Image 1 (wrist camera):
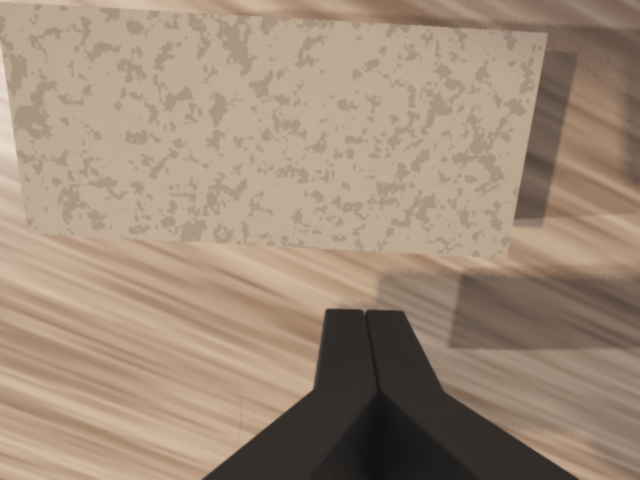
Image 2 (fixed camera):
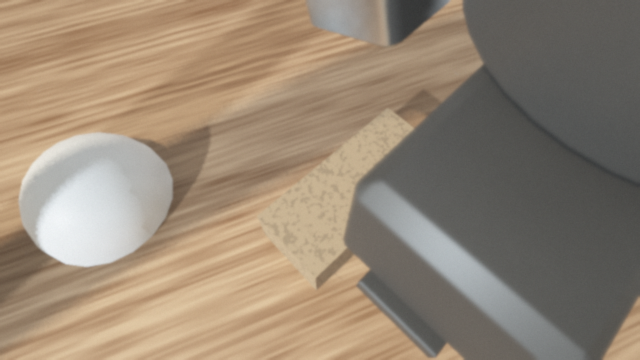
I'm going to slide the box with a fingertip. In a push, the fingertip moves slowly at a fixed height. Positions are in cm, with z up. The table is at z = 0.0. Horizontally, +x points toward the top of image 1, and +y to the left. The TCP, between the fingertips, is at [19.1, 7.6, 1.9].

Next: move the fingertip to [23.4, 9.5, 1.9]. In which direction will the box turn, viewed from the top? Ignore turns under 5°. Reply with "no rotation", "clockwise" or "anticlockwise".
no rotation
